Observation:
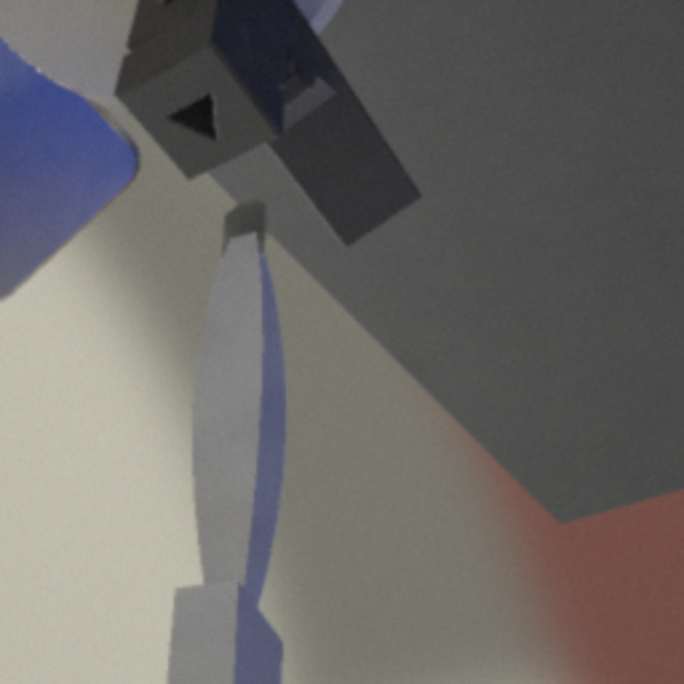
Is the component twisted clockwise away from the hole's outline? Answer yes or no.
Yes
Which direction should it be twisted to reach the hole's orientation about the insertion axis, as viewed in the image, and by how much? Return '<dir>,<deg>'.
counterclockwise,13.6
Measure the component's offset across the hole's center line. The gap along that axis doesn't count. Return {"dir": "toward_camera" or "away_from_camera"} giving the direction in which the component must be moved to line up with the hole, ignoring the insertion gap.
{"dir": "toward_camera"}
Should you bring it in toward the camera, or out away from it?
In toward the camera
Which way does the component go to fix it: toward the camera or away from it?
Toward the camera, 8.5 mm.
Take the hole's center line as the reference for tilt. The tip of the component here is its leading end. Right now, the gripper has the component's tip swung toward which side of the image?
Left
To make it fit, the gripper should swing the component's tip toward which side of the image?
Right
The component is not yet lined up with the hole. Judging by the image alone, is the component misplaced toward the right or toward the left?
Toward the right
